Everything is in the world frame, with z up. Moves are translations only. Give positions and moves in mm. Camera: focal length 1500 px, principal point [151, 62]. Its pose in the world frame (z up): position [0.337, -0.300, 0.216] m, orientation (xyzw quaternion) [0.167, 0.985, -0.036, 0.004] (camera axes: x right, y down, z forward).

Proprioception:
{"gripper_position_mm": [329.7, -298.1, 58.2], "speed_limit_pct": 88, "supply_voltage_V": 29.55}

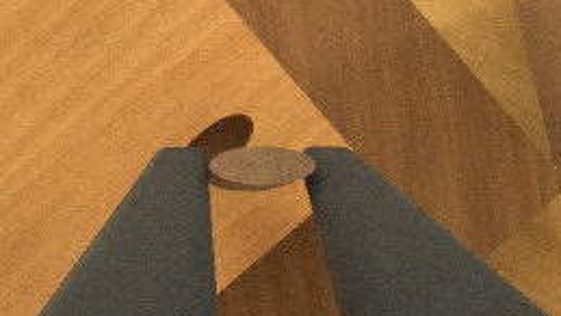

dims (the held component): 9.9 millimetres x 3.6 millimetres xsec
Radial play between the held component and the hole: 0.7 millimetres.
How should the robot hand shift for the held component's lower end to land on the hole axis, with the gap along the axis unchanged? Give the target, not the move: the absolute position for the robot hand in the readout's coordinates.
[332.3, -302.2, 58.2]
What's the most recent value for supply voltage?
29.55 V
